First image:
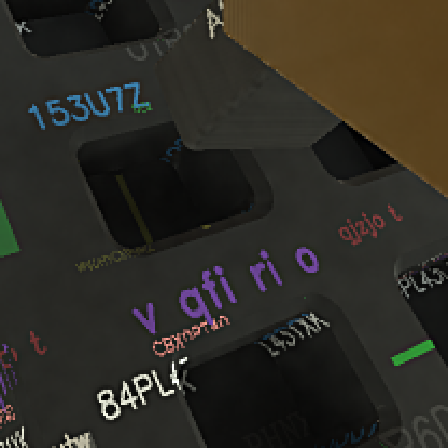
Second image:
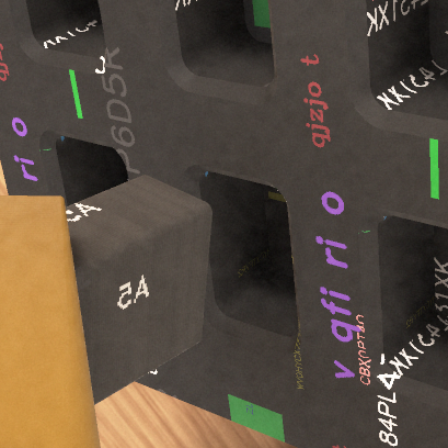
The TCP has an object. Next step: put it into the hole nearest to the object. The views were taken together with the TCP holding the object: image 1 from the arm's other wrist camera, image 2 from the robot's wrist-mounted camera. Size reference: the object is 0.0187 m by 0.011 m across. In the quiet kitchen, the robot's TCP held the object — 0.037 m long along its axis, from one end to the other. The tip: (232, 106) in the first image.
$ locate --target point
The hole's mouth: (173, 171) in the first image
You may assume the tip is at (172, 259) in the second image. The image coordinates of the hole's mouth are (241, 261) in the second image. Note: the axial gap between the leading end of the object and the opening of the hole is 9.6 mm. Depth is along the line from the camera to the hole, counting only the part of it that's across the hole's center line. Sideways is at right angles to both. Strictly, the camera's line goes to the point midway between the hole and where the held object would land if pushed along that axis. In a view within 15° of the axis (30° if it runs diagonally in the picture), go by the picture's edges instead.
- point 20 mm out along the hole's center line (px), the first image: (258, 82)
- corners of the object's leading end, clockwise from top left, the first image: (150, 64), (272, 69), (312, 148), (184, 151)
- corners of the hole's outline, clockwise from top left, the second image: (189, 173), (277, 195), (292, 347), (209, 318)
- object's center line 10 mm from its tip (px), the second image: (112, 290)
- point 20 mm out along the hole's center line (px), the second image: (132, 341)
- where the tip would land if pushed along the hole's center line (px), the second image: (223, 224)
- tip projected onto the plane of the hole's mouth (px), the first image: (194, 146)
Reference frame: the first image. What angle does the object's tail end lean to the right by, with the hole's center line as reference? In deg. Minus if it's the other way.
+2
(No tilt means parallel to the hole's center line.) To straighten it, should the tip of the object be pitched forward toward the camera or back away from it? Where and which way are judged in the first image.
The tip should be pitched back away from the camera.
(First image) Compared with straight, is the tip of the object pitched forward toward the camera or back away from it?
The tip is pitched forward toward the camera.
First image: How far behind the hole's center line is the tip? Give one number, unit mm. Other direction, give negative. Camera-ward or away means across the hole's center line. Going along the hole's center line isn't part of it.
+5.1
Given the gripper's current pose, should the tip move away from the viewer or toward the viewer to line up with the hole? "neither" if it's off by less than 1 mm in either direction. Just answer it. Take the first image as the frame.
toward
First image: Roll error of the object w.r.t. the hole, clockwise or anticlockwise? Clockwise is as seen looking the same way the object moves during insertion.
clockwise
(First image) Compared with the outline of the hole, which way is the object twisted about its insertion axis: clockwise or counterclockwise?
It's twisted clockwise.
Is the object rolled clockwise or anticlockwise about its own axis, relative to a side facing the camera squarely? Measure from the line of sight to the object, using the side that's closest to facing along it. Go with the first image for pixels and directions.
clockwise
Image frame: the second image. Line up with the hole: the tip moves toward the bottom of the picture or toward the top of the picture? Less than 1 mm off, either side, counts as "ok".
down
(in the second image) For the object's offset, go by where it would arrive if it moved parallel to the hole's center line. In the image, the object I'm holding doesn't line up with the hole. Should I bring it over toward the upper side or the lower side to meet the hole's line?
lower
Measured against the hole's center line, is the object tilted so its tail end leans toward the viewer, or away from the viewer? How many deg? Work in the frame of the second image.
4 degrees toward
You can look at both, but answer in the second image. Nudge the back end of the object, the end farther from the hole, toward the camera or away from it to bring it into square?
Away from it
